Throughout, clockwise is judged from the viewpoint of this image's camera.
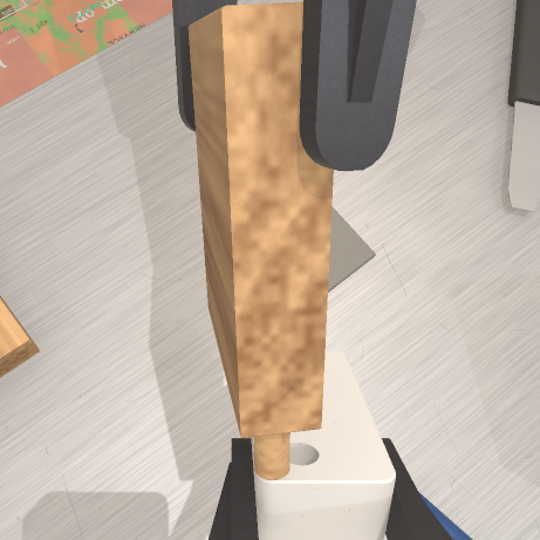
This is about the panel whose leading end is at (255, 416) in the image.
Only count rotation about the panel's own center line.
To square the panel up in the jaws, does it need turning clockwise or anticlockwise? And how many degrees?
anticlockwise, 11°
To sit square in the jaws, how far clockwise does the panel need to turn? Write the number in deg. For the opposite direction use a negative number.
-11
